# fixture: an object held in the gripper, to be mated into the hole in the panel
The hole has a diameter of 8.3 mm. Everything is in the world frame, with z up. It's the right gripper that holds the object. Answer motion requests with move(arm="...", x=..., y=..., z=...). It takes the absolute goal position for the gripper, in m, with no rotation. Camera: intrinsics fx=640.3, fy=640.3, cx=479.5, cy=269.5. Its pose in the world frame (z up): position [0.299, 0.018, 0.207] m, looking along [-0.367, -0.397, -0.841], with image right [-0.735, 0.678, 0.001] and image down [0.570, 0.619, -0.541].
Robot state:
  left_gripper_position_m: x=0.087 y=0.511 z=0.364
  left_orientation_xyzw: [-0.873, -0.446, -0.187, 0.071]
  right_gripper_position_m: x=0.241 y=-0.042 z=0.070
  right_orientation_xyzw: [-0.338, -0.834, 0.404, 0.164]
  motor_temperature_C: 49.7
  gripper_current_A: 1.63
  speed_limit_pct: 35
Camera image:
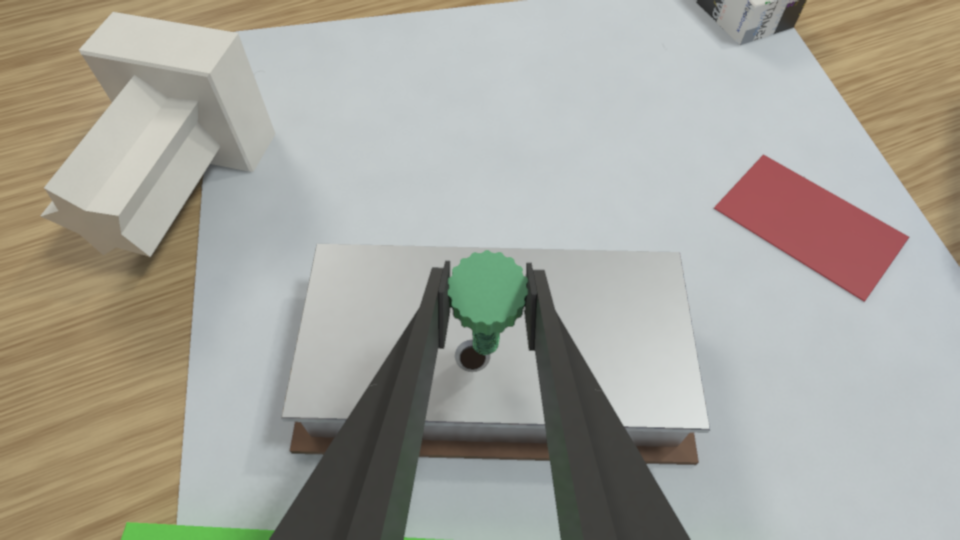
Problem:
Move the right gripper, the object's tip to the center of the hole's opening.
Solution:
move(arm="right", x=0.243, y=-0.046, z=0.058)
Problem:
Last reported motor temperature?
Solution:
49.7 C
